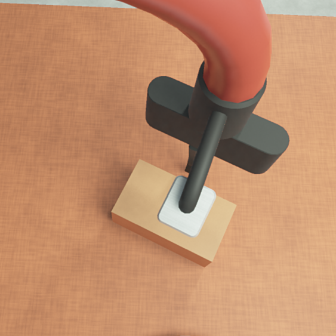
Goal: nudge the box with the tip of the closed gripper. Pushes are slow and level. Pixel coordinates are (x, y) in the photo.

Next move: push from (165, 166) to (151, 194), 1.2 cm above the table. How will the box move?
It slides, and turns counterclockwise by about 20° (seen from above).
